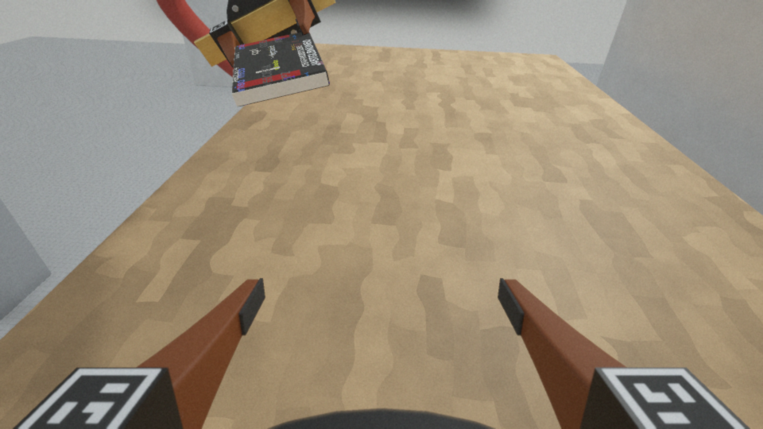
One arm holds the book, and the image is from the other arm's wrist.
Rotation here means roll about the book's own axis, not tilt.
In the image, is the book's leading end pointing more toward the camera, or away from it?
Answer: toward
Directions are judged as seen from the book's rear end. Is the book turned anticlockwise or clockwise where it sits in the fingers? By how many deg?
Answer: anticlockwise, 14°
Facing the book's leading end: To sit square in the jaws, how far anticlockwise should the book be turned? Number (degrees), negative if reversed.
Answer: 14
